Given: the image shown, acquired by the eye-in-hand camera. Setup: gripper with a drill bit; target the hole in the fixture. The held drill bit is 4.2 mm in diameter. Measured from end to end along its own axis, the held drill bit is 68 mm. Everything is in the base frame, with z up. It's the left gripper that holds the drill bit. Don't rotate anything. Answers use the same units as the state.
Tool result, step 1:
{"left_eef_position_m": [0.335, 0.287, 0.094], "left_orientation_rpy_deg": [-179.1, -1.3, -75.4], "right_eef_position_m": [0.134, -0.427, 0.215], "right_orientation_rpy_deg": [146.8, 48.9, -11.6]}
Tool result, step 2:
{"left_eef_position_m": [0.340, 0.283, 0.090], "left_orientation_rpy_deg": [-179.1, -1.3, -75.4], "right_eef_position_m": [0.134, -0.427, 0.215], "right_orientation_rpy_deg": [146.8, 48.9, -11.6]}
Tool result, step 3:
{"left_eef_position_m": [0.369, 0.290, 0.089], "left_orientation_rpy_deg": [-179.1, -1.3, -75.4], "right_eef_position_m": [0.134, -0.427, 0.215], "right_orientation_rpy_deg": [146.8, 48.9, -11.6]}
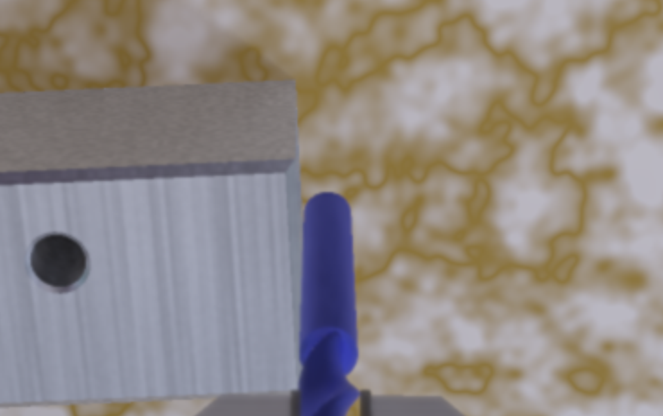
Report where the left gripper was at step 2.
[0.340, 0.283, 0.090]
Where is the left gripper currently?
[0.369, 0.290, 0.089]
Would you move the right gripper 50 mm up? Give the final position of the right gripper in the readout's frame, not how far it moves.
[0.134, -0.427, 0.265]
